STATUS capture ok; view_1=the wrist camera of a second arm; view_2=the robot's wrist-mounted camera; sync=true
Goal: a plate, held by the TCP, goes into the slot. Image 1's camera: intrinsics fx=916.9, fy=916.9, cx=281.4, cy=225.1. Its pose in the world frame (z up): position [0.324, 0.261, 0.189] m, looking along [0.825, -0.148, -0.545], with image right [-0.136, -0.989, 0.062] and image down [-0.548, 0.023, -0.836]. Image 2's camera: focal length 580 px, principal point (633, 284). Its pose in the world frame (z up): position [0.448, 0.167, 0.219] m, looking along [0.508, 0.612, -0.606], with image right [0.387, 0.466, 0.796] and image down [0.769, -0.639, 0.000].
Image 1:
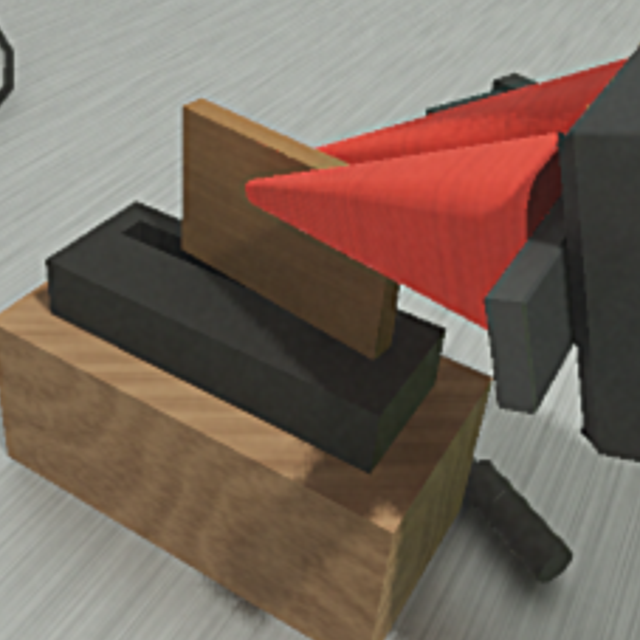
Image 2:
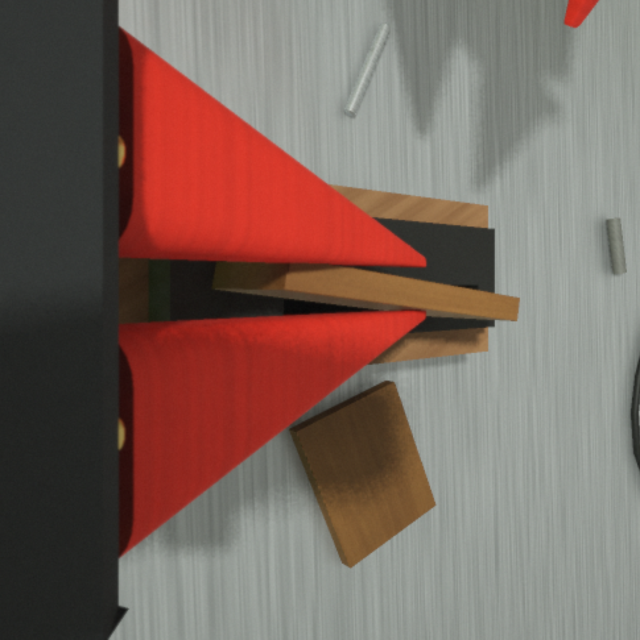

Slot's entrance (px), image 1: (227, 268)
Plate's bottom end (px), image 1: (279, 295)
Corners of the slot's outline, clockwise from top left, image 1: (121, 233), (140, 220), (343, 305), (327, 322)
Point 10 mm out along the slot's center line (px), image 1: (228, 235)
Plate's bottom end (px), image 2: (340, 293)
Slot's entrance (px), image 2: (394, 298)
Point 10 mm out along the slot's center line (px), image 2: (412, 298)
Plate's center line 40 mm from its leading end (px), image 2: (419, 294)
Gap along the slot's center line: 0.1 mm
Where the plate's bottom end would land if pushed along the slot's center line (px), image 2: (339, 293)
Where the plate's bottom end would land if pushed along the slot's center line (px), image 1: (279, 295)

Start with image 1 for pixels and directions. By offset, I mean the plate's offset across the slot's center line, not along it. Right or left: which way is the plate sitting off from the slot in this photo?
right

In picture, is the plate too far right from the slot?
Yes

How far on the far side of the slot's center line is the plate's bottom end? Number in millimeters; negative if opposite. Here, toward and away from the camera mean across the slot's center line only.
-10.4

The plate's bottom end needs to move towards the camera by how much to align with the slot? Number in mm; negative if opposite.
-10.4

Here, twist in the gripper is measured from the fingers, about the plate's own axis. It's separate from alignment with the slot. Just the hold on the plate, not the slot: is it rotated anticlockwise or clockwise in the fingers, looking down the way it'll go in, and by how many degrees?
Clockwise, 9°

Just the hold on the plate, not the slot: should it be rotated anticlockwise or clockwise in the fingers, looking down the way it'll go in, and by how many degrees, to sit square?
Anticlockwise, 9°

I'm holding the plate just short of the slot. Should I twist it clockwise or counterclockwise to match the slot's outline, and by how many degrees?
Counterclockwise, 9 degrees.

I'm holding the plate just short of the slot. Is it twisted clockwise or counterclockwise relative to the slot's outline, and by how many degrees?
Clockwise, 9 degrees.
